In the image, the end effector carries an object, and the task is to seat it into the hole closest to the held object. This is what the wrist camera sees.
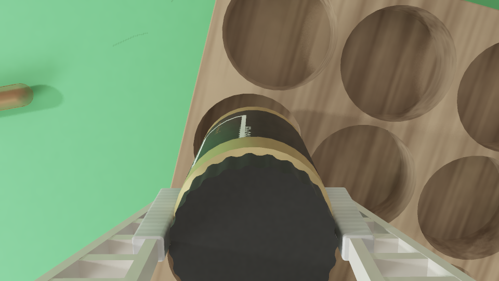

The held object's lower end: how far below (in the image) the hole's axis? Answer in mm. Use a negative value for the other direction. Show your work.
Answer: Leading end at x=253, y=157, hole at x=248, y=148
Gap along the axis ≈ 10.5 mm
Pushed straight in, it lands at x=253, y=152
Its miss has a component of 3.2 px down in the image
Scale that way ≈ 2.11 px/mm
Offset = 3.2 / 2.11 = 1.5 mm
=> 1.5

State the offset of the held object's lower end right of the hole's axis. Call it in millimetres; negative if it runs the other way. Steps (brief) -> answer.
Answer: Leading end at x=253, y=157, hole at x=248, y=148
Gap along the axis ≈ 10.5 mm
Pushed straight in, it lands at x=253, y=152
Its miss has a component of 5.2 px right
Scale that way ≈ 2.15 px/mm
Offset = 5.2 / 2.15 = 2.4 mm
=> 2.4

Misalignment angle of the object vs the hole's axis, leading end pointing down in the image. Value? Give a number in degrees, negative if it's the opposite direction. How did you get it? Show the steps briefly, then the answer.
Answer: Leading end at x=253, y=157
50 mm back along its center line: x=253, y=196
If it were straight, that would be at x=248, y=191
The difference has a component of 5.7 px down in the image
At about 2.87 px/mm, that's 5.7 / 2.87 = 2.0 mm
Its rear end leans asin(2.0 / 50) = 2° that way, so its leading end points up in the image
=> -2

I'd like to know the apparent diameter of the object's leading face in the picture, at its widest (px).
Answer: 94 px

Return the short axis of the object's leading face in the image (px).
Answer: 91 px

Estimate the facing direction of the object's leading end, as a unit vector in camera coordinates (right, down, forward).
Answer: [0.00, -0.23, 0.97]

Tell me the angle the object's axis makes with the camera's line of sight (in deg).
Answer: 15°

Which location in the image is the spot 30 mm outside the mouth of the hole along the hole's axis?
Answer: x=245, y=164

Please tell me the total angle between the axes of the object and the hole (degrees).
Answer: 3°
